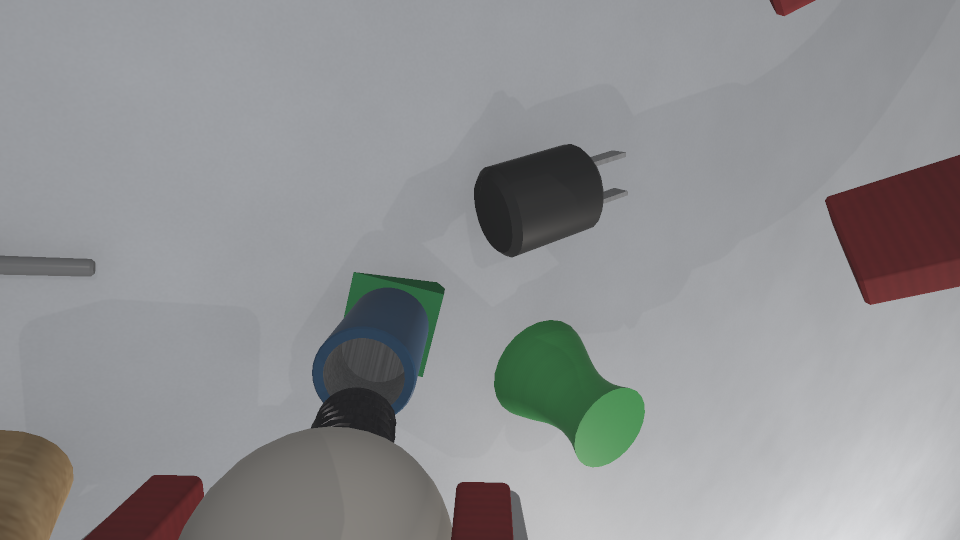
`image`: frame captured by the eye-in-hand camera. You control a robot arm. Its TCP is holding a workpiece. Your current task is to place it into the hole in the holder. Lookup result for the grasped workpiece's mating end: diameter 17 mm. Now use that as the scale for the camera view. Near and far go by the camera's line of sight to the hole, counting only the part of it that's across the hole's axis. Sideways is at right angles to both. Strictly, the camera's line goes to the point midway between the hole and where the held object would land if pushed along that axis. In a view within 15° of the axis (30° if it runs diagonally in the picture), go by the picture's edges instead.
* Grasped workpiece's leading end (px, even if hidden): [356, 421]
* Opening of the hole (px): [364, 376]
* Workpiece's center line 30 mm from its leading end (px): [332, 523]
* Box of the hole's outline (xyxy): [323, 338, 404, 413]
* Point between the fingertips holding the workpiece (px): [332, 532]
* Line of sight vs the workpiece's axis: 30.3°
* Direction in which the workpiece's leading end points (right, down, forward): [-0.12, -0.22, 0.97]
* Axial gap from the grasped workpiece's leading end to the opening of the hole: 9 mm
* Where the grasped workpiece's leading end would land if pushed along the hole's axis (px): [365, 402]
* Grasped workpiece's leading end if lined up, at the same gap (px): [355, 394]
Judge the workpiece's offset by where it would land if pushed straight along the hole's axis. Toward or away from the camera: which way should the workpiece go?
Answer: Toward the camera
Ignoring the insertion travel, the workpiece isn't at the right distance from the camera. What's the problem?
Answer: It's too far from the camera.
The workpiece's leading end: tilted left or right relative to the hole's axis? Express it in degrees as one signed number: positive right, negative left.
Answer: -5.3
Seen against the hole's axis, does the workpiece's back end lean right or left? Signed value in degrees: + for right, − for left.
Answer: 5.3
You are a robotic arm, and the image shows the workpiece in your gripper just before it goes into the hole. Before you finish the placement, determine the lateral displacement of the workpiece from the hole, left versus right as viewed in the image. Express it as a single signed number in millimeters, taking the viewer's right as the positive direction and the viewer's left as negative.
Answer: +3 mm
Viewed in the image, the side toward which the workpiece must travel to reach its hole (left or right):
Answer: Left
